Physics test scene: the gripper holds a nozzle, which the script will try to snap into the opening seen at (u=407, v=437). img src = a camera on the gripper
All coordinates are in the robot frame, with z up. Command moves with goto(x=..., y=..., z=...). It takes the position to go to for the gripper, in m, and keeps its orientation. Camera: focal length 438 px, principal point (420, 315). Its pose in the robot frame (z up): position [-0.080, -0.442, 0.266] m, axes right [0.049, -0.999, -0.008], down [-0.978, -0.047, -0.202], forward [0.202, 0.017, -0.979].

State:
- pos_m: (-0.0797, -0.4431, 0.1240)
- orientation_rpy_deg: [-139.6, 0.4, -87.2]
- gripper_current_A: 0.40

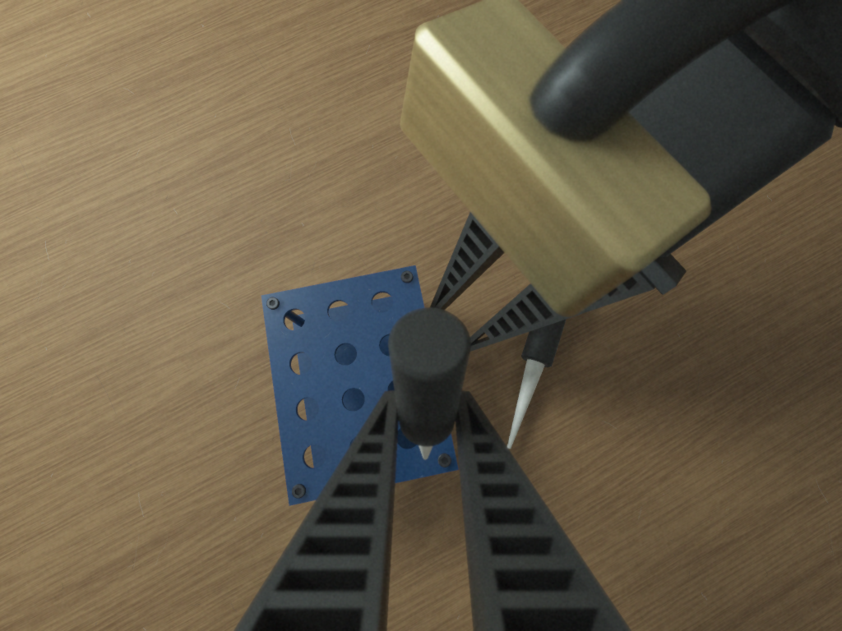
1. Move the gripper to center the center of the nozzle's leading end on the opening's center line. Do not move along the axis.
goto(x=-0.0730, y=-0.4347, z=0.1240)
